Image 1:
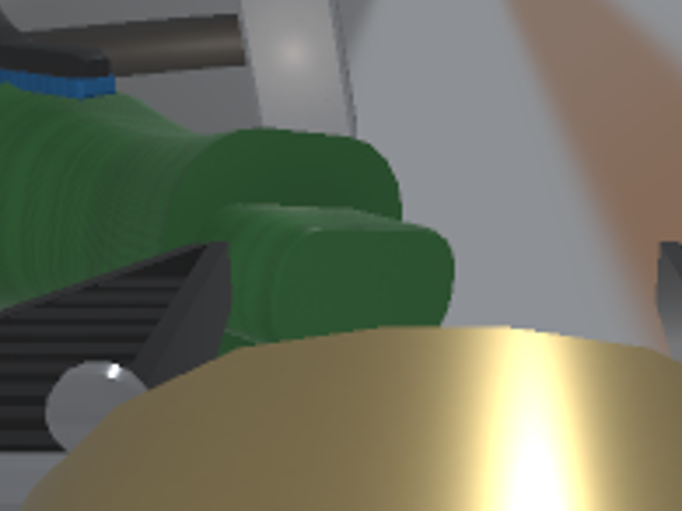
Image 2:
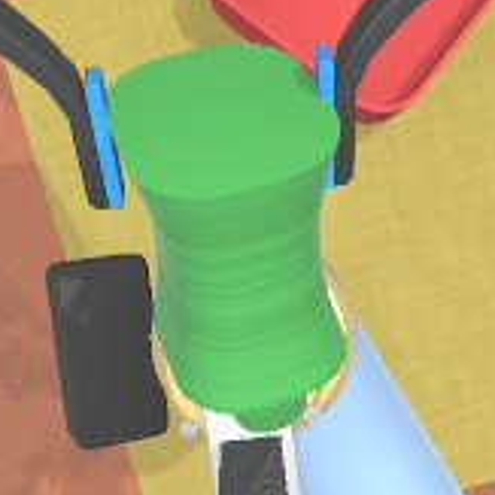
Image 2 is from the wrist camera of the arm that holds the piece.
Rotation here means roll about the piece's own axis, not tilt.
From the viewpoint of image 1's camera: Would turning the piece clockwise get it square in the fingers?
No
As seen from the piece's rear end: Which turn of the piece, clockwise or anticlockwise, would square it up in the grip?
Clockwise
